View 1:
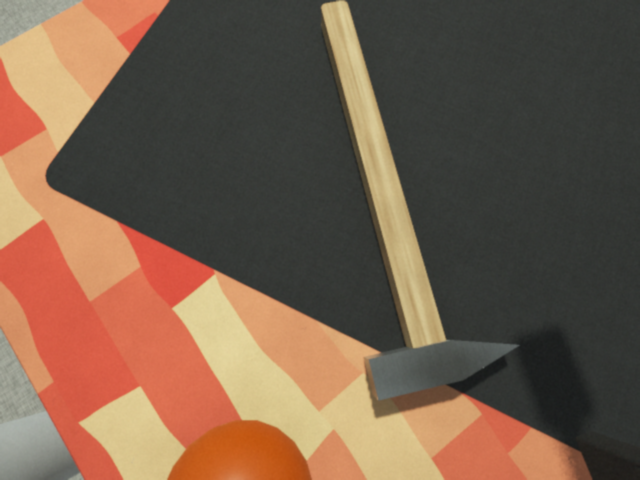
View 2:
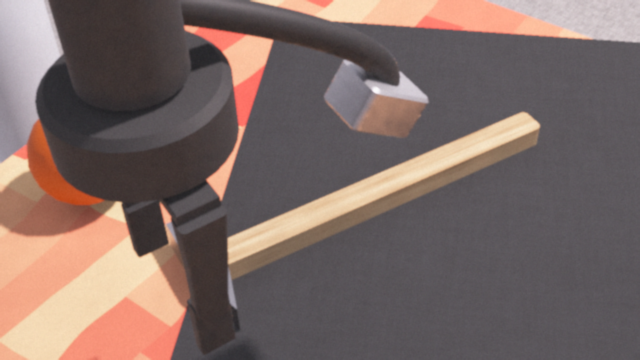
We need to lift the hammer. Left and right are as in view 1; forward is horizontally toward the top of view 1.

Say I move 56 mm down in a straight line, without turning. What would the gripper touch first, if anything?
Nothing
